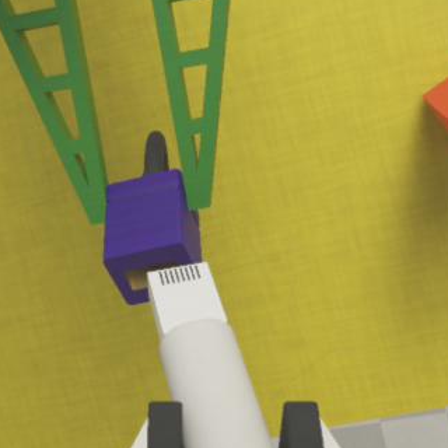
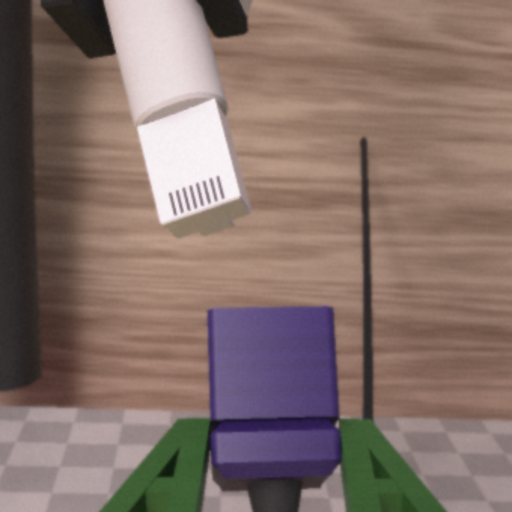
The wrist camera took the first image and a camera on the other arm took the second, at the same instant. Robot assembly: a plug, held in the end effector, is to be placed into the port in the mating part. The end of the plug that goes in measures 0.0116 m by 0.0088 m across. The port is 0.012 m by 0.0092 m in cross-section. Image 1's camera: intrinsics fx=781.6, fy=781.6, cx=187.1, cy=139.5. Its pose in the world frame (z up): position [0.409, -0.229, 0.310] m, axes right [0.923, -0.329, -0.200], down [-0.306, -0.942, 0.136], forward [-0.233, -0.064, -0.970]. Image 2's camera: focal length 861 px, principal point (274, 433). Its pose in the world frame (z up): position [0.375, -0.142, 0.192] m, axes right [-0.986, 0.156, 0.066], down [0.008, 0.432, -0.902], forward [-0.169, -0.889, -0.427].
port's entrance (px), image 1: (154, 275)

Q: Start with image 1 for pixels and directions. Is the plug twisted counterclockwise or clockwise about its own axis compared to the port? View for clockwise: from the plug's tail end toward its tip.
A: clockwise

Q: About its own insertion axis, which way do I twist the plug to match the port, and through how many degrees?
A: Counterclockwise, through 16.6 degrees.

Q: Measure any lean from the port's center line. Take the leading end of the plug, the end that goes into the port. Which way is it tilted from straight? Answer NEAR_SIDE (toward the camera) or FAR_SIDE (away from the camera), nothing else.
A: FAR_SIDE

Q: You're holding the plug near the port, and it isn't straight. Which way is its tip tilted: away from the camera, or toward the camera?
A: away

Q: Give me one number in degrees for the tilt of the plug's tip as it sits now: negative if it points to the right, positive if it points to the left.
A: +11.1°

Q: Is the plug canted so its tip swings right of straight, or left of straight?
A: Left
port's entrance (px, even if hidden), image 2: (268, 326)
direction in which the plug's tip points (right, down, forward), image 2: [0.25, 0.96, -0.16]
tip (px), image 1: (177, 278)
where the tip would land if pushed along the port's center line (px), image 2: (209, 299)
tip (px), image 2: (207, 219)
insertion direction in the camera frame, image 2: [0.04, 0.98, -0.19]
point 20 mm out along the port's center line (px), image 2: (262, 204)

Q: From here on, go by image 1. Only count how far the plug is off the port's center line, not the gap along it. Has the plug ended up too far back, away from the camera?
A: No
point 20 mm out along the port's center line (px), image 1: (155, 356)
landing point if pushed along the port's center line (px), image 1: (175, 232)

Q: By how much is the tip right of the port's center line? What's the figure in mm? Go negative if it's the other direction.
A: 5

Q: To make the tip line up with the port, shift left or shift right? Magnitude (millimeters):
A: left, 5 mm

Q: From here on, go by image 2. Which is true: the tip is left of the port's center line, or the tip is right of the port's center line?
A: left

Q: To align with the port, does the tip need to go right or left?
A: right

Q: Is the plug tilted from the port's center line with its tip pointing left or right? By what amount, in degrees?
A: right, 11.9 degrees

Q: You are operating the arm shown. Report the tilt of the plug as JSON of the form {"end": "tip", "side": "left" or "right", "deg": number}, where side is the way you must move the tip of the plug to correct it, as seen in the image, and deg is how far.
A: {"end": "tip", "side": "left", "deg": 11.9}
